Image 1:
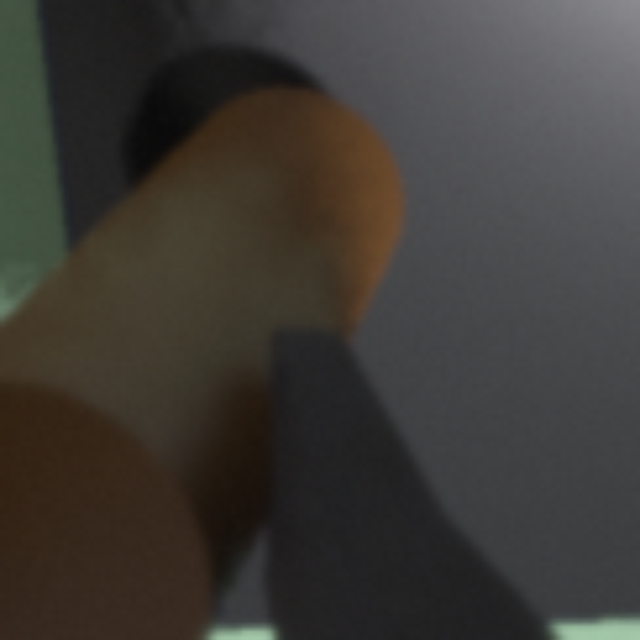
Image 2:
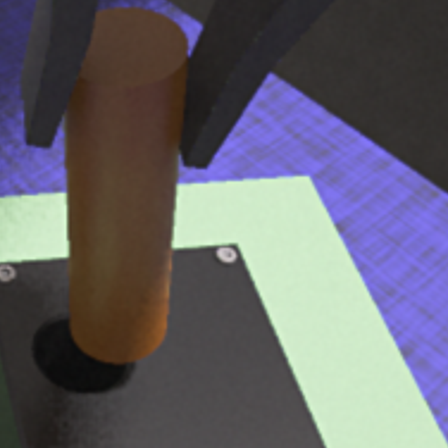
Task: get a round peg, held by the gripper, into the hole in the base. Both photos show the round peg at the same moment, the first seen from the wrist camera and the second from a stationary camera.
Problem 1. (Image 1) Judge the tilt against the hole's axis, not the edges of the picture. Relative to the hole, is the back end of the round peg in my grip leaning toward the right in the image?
No

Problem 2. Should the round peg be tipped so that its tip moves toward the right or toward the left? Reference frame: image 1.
Its tip should move toward the left.

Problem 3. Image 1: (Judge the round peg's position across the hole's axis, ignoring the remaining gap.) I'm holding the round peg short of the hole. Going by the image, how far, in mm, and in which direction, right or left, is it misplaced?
6 mm, right
